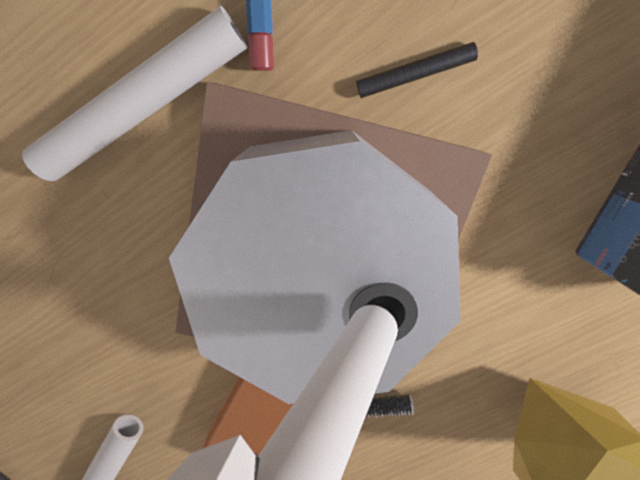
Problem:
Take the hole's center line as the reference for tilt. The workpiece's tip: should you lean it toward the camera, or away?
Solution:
toward
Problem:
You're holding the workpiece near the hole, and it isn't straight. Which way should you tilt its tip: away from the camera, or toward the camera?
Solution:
toward
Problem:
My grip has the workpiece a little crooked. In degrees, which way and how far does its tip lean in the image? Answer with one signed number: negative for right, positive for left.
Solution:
-19°
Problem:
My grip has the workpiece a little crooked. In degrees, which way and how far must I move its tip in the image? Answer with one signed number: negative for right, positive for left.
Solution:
19°
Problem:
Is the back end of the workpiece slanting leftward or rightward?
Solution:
It slants leftward.
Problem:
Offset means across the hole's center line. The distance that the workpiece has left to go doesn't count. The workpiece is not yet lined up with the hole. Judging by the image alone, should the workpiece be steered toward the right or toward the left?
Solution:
Toward the right
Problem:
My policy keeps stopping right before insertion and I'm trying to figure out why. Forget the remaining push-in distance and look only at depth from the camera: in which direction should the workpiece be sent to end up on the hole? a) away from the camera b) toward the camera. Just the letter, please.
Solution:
a
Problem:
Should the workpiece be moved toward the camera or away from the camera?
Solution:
away from the camera
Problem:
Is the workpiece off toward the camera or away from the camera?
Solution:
toward the camera
